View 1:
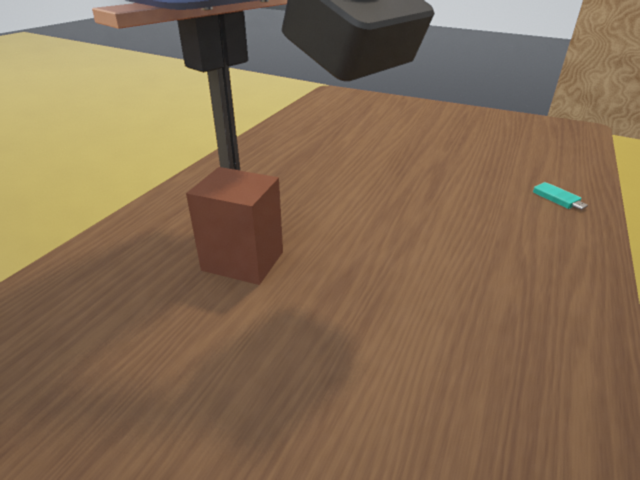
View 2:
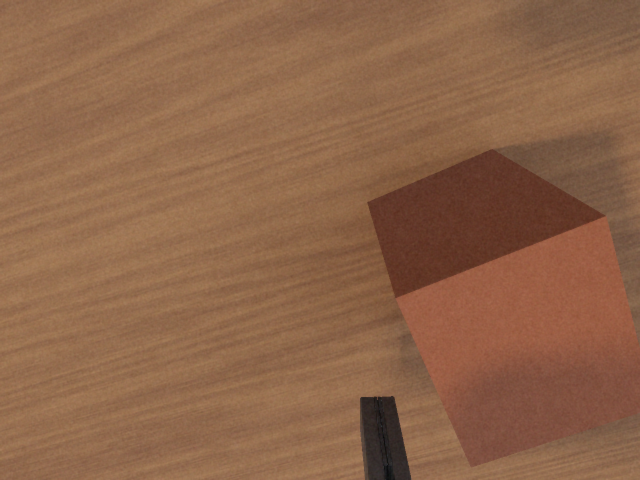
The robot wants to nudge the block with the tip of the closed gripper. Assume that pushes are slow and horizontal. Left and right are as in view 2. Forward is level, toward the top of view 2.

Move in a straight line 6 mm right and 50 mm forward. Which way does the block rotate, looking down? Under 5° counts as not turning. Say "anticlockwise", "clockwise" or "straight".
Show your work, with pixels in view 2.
The push goes from [377, 414] to [418, 206].
In view 2, it goes mostly up.
The center of mass is at [483, 285].
The push's line passes left of the center of mass.
Pushing up, left of the center of mass, turns it clockwise.
Answer: clockwise

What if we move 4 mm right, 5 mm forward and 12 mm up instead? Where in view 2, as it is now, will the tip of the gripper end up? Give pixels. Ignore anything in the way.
[402, 436]

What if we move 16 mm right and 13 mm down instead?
[433, 379]
